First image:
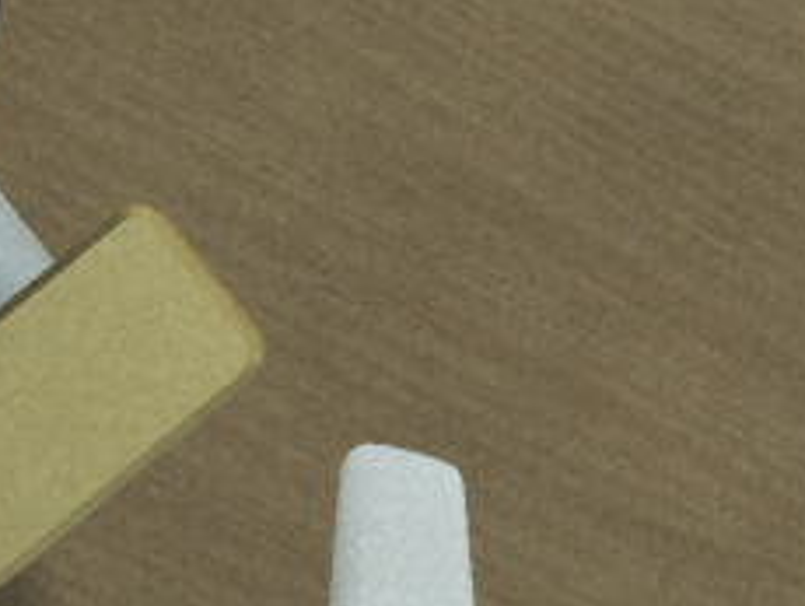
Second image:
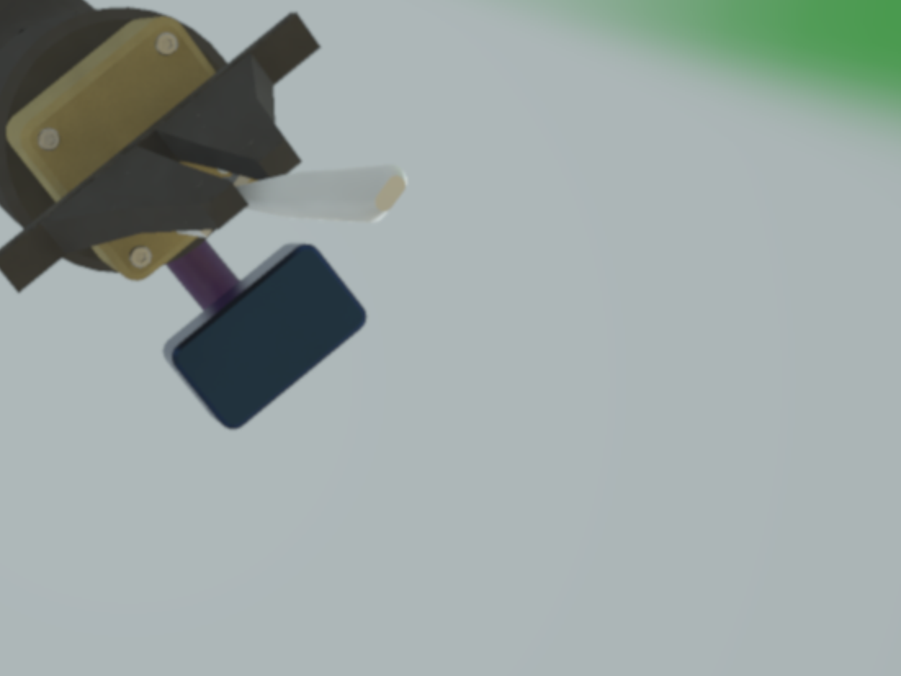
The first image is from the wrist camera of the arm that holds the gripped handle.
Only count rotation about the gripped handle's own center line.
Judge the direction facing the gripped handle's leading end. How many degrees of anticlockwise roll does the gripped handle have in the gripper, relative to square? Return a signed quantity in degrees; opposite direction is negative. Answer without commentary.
15
